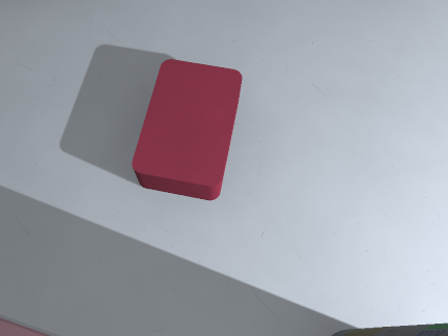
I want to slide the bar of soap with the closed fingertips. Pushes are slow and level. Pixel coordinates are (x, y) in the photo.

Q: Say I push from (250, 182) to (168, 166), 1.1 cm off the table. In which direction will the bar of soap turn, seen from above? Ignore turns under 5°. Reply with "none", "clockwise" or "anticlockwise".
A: clockwise
